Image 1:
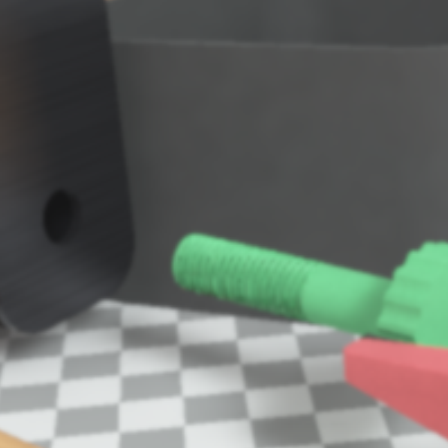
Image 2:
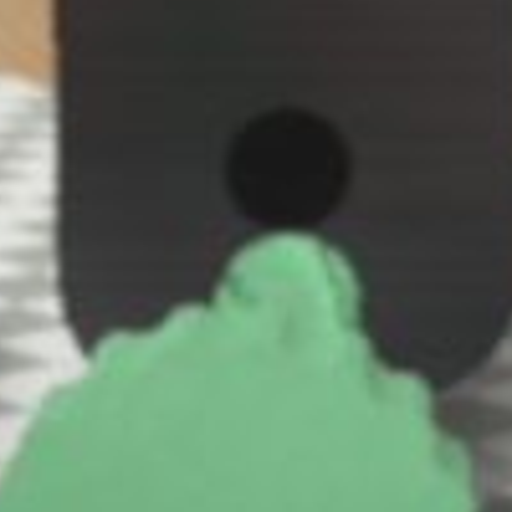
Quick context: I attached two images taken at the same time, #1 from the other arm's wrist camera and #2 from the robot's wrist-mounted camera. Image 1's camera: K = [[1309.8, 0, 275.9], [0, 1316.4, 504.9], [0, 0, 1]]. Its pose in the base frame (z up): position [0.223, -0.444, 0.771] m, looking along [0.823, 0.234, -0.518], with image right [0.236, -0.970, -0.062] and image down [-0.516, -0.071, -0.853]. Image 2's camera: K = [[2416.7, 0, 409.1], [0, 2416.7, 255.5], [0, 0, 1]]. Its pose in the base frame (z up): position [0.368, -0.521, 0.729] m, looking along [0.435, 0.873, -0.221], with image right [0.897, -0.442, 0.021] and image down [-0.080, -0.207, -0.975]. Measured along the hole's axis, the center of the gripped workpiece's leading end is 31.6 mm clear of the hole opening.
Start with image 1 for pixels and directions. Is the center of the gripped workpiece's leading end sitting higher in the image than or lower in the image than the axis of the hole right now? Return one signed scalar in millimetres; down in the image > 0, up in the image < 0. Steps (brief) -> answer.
Leading end at (191, 261), hole at (62, 217)
Gap along the axis ≈ 31.6 mm
Pushed straight in, it lands at (60, 235)
Its miss has a component of 18.1 px down in the image
Scale that way ≈ 5.39 px/mm
Offset = 18.1 / 5.39 = 3.4 mm
So: 3.4
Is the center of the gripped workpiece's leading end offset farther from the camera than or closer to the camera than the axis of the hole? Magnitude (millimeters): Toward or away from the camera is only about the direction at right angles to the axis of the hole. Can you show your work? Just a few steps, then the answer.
Leading end at (191, 261), hole at (62, 217)
Gap along the axis ≈ 31.6 mm
Pushed straight in, it lands at (60, 235)
Its miss has a component of 1.6 px farther from the camera
Scale that way ≈ 3.67 px/mm
Offset = 1.6 / 3.67 = 0.4 mm
So: farther, 0.4 mm
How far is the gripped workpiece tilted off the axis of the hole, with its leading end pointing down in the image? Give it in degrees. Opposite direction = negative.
-2
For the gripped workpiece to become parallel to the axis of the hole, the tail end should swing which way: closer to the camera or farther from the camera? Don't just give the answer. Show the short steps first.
If it were straight, the gripped workpiece would be seen about 53° from end-on
It's seen about 48° from end-on
Its tail end leans 53 - 48 = 5° closer to the camera, so its leading end points farther from the camera
So: farther
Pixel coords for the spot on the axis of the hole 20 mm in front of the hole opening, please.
(143, 232)
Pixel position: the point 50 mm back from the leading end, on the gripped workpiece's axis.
(425, 320)
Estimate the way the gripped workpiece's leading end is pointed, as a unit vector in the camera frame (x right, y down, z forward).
[-0.76, -0.29, 0.58]
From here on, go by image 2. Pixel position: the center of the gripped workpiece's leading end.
(289, 302)
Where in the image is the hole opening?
(288, 171)
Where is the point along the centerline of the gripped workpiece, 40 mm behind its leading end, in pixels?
(252, 481)
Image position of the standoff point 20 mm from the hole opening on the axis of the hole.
(298, 222)
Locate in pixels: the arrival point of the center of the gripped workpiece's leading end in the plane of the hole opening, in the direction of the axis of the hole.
(275, 209)
